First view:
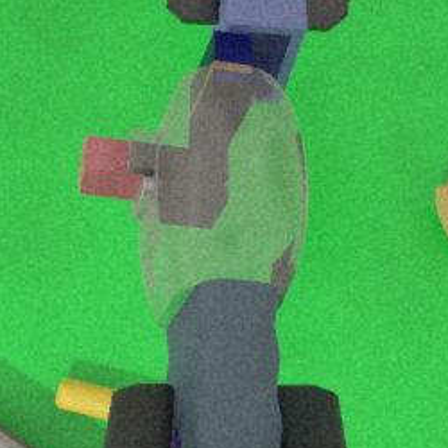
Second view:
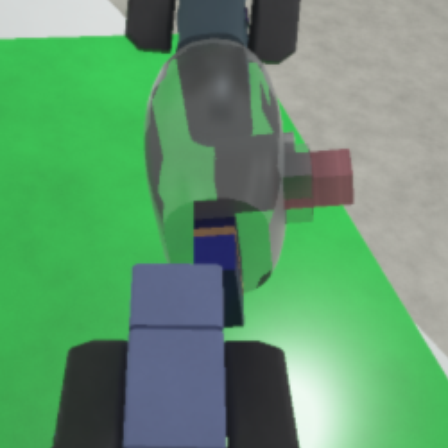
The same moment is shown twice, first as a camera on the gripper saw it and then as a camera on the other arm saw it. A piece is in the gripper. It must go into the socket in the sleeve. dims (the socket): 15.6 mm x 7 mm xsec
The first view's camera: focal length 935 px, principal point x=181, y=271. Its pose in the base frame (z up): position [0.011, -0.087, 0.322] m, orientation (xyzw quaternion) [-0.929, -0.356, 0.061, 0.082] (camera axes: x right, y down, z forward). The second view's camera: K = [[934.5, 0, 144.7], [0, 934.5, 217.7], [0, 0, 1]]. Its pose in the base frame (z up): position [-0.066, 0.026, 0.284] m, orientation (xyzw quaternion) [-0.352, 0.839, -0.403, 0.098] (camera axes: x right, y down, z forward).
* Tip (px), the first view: x=219, y=60
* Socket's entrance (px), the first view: x=256, y=66
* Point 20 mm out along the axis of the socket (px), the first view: x=257, y=194
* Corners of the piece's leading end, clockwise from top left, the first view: x=214, y=29, x=249, y=35, x=224, y=87, x=191, y=83
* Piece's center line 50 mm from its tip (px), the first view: x=218, y=415
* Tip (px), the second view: x=220, y=300
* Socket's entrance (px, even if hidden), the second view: x=177, y=306
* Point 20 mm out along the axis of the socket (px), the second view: x=178, y=185
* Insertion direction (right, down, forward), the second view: [-0.03, 0.78, -0.62]
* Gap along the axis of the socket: 0.1 mm
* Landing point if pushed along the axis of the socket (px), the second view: x=220, y=301
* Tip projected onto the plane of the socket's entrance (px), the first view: x=219, y=59
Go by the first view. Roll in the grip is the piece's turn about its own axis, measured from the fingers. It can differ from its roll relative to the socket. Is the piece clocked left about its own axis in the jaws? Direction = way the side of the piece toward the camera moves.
No
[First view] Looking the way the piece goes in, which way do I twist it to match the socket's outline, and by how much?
Counterclockwise, 7.3°
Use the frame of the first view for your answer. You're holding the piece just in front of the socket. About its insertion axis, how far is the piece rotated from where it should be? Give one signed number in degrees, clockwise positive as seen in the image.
+7.3°
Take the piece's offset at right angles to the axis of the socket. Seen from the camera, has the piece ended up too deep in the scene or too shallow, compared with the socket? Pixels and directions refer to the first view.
Too shallow
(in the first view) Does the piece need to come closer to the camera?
No.
